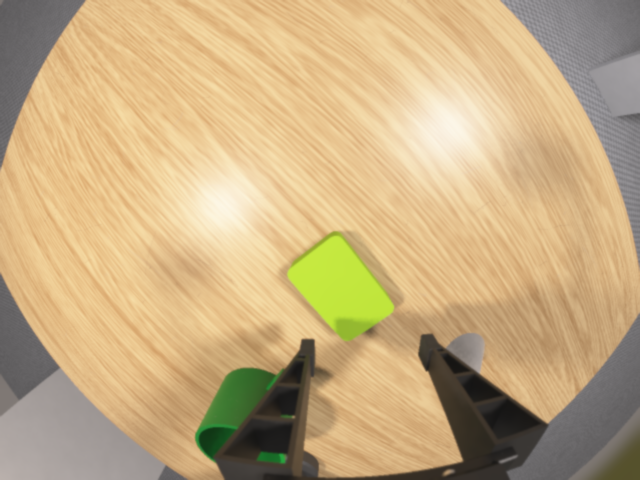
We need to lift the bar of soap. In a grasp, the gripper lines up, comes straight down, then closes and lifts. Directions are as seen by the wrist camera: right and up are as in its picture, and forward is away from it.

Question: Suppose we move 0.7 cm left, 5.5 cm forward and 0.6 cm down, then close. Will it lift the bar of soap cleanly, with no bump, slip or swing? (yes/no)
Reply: no

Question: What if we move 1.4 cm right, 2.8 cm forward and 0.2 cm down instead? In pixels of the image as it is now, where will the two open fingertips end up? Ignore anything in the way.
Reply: (334, 337) and (423, 333)

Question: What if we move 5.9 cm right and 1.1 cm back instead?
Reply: (406, 352) and (497, 340)

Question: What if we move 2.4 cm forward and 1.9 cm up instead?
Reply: (315, 313) and (409, 310)

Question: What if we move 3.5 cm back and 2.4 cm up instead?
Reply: (314, 334) and (444, 327)
